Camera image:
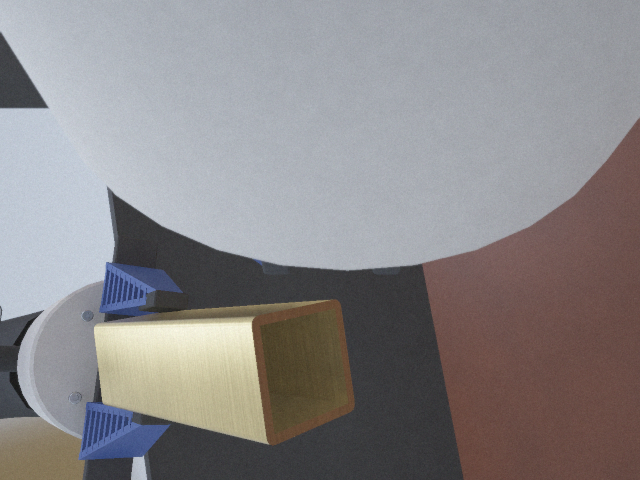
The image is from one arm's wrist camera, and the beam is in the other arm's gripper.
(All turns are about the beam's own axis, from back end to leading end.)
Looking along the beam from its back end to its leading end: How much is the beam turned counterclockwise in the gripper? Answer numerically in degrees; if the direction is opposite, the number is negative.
-15

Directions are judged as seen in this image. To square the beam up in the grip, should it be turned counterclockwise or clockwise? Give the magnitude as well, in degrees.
15° clockwise
